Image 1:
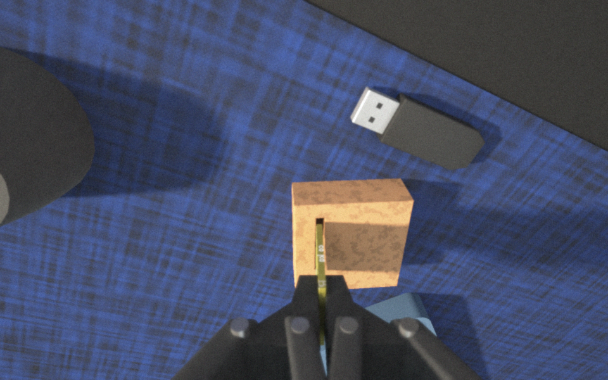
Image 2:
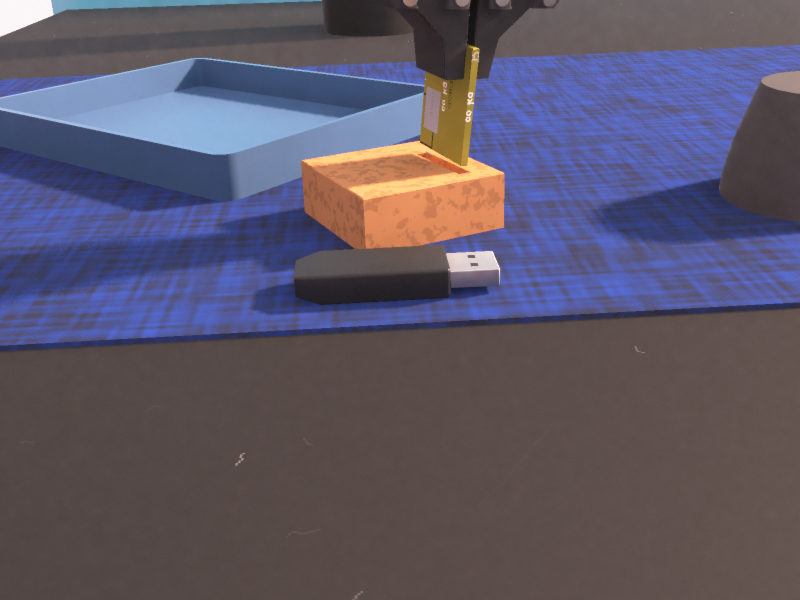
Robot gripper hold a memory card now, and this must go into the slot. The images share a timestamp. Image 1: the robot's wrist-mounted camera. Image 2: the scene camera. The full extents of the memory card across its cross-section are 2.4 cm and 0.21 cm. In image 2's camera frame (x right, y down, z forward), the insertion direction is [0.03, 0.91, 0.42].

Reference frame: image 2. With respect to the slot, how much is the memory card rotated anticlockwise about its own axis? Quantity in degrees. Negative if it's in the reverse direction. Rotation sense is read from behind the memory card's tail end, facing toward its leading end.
0
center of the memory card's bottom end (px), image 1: (318, 250)
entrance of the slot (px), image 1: (319, 245)
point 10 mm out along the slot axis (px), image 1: (323, 263)
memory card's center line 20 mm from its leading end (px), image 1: (320, 289)
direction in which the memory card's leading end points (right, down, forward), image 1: [0.00, -0.48, 0.88]
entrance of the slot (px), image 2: (441, 162)
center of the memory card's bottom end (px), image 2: (442, 154)
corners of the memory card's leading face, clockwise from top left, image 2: (419, 142), (425, 142), (467, 165), (460, 166)
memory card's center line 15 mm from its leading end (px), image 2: (447, 102)
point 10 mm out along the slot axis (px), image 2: (441, 127)
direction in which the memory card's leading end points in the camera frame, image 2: [-0.07, 0.90, 0.43]
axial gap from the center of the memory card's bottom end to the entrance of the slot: 2.2 mm
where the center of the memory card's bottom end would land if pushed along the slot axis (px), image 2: (442, 161)
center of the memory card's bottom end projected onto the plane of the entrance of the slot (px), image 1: (317, 246)
